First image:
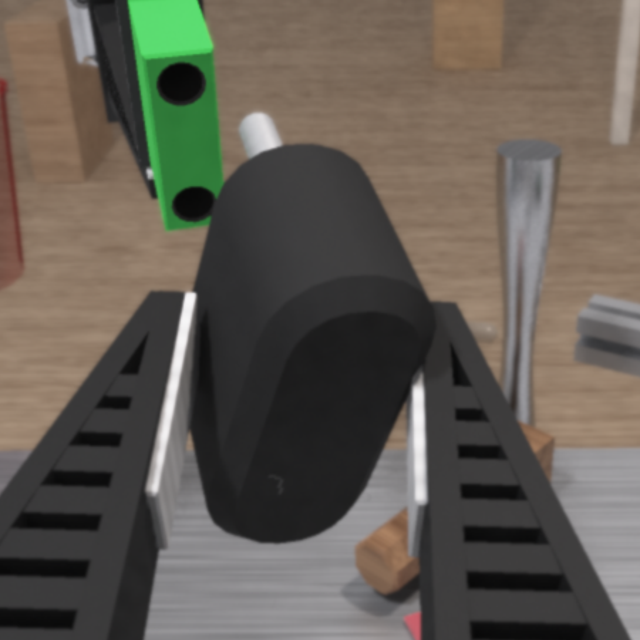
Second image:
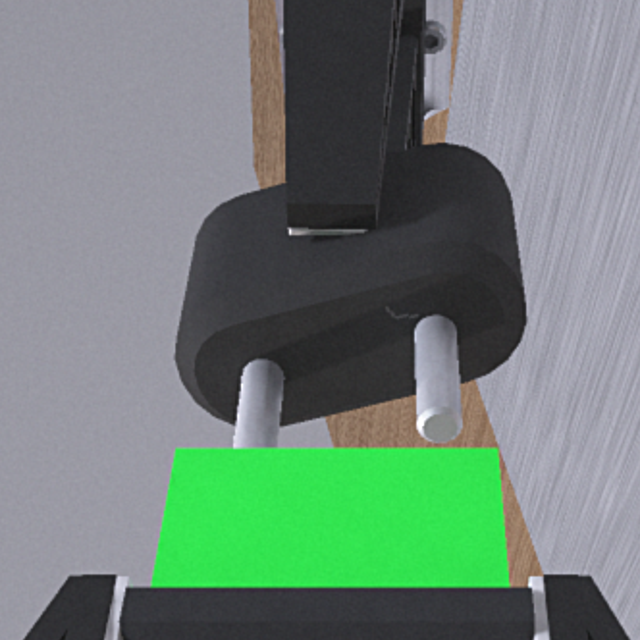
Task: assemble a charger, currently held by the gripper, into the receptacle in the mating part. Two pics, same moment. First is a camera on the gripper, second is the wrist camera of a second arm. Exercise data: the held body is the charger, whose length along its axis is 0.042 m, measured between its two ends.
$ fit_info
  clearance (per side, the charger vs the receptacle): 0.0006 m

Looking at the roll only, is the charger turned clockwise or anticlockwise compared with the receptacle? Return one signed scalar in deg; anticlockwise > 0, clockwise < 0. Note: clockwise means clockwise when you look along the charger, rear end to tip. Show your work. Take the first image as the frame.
Across its tip, its midline runs from (222, 188) to (254, 191)
Matched to the receptacle, that would run from (222, 192) to (254, 188)
So it's rolled about 16° clockwise
So: -16

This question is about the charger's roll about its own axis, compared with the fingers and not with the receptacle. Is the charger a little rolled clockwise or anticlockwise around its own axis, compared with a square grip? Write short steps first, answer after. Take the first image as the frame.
Across its tip, its midline runs from (222, 188) to (254, 191)
Square in the fingers, that would run from (222, 192) to (254, 188)
So it's rolled about 16° clockwise
So: Clockwise

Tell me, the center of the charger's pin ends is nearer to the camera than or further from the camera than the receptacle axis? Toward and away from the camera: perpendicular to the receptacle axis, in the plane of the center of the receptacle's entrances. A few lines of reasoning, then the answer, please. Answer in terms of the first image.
The first image: tip at (238, 190), receptacle at (188, 147)
The second image: tip at (345, 450), receptacle at (338, 483)
Let g be the gap along the axis, d the offset away from the first image's camera, and s the offset to the right in the first image
s ≈ 4.7 mm
In the first image it looks 6.7 mm out along the axis: 0.56 g + 0.83 d - 0.02 s = 6.7
In the second image it looks 3.3 mm out along the axis: 0.65 g - 0.07 d - 0.76 s = 3.3
Solving: g = 10.7 mm, d = 1.0 mm
So: Further

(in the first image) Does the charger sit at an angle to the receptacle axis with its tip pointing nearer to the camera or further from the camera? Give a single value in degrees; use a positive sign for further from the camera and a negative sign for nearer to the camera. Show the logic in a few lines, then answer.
If it were straight, the charger would be seen about 37° from end-on
It's seen about 37° from end-on
Its rear end leans 37 - 37 = 0°
So: 0
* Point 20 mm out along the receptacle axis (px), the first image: (213, 239)
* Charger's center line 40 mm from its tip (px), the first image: (316, 421)
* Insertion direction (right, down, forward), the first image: [-0.28, -0.68, 0.68]
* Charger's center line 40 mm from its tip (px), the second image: (352, 238)
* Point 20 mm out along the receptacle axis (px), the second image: (344, 352)
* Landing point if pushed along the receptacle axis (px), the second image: (342, 524)
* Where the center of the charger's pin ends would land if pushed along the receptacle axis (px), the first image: (224, 144)
